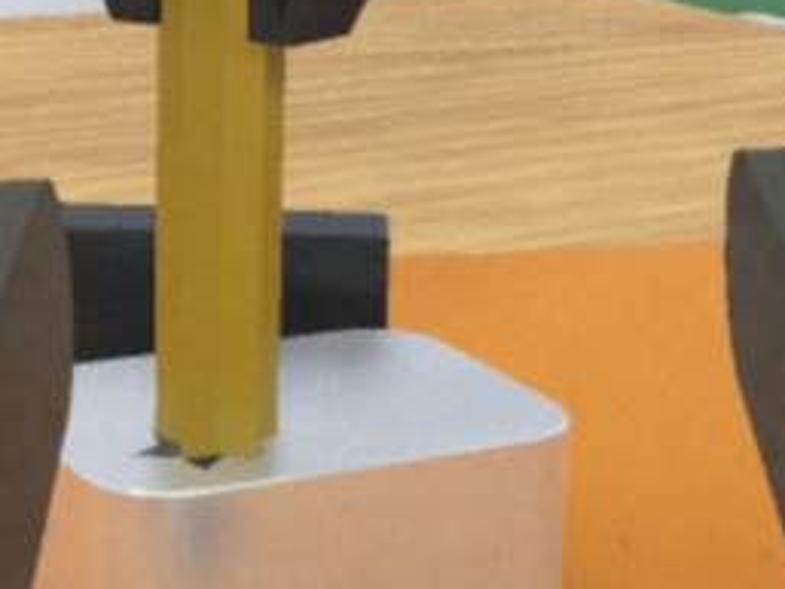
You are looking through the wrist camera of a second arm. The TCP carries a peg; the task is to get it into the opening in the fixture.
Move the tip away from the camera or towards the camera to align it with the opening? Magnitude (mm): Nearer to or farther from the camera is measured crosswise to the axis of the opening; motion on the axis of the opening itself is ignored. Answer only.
1.1 mm towards
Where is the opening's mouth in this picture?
(197, 446)
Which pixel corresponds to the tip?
(216, 442)
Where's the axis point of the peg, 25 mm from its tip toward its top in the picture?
(219, 238)
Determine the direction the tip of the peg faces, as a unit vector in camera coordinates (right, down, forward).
[-0.05, 0.95, 0.29]
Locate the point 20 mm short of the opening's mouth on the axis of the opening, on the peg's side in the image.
(199, 283)
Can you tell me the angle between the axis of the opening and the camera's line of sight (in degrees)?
70
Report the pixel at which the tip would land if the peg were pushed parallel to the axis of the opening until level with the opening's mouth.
(216, 443)
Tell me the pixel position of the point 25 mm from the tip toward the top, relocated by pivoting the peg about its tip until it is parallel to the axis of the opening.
(219, 238)
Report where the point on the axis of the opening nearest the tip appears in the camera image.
(197, 445)
